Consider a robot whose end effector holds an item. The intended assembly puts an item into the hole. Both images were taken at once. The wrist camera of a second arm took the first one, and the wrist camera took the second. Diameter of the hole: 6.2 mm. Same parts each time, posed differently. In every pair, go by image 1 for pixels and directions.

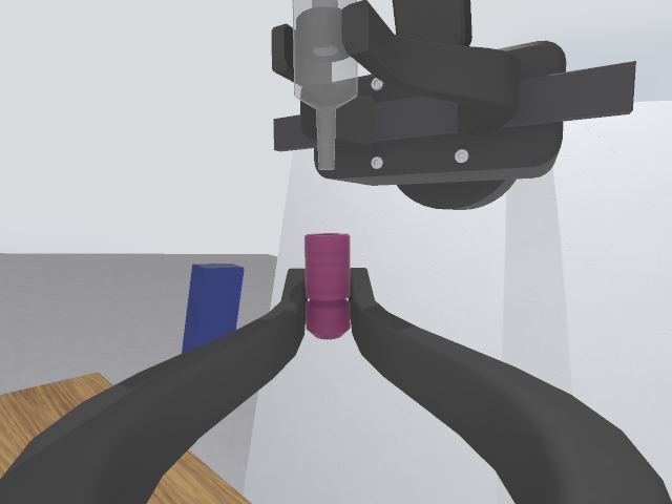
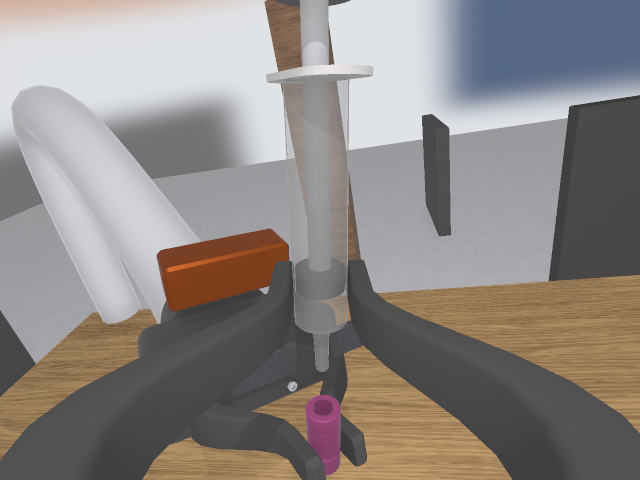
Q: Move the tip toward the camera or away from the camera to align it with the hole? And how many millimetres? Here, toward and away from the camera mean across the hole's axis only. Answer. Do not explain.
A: 0 mm

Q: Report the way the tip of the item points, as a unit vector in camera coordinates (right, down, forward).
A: [0.01, 1.00, 0.10]

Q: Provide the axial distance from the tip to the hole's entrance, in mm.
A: 15

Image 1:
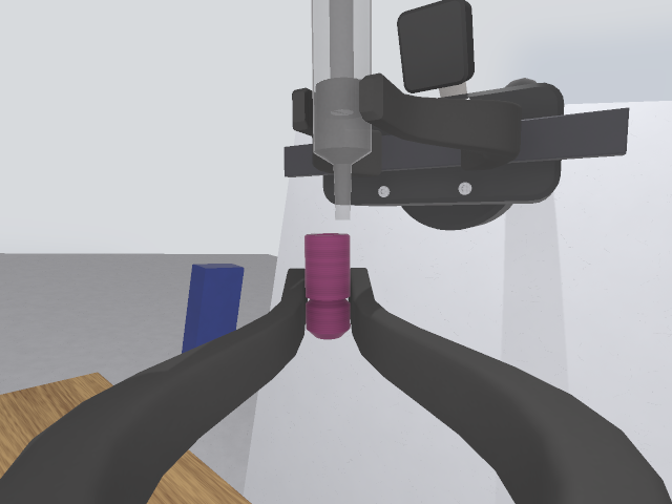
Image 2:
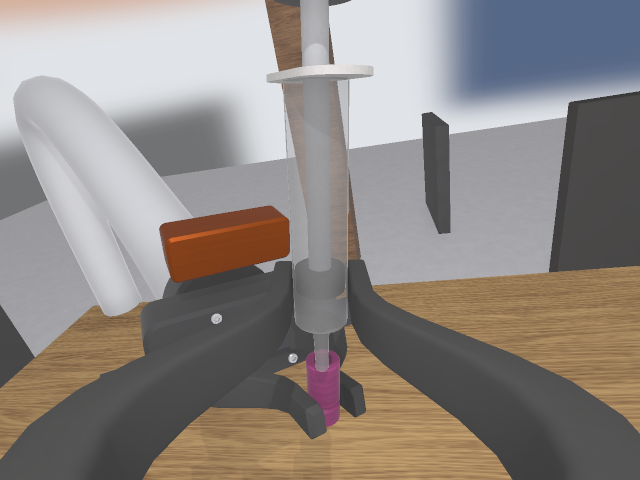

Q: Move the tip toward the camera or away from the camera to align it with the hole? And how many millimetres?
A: 6 mm toward

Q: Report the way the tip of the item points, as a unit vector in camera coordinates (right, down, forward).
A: [0.01, 1.00, 0.10]

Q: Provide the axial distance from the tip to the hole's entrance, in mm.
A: 3

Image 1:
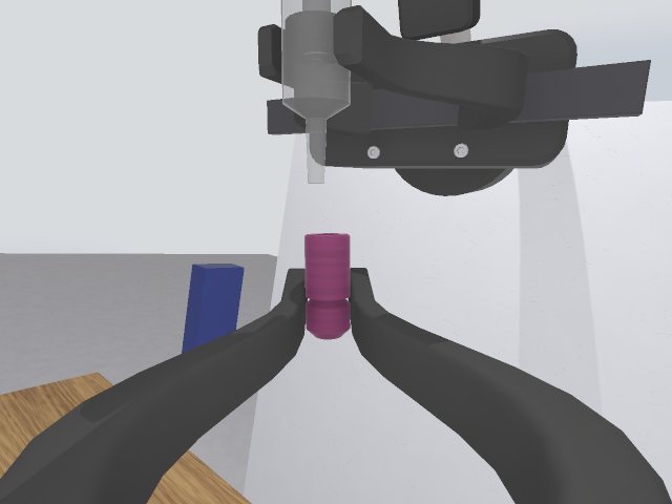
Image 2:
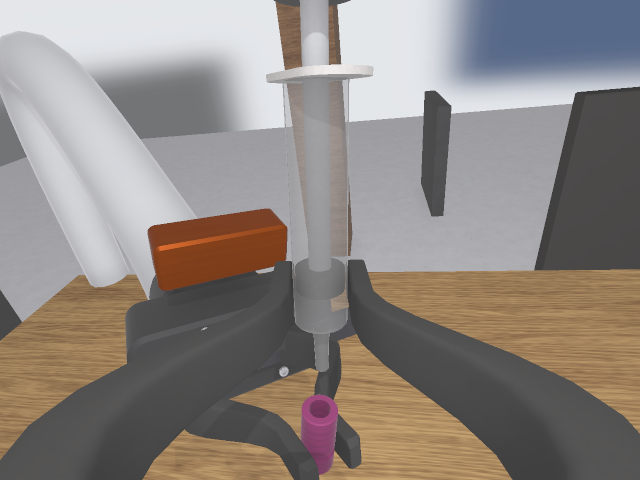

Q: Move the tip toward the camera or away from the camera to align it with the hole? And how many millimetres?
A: 4 mm away

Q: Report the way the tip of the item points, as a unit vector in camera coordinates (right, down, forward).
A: [-0.01, 0.98, 0.20]

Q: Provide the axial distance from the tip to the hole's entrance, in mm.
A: 11
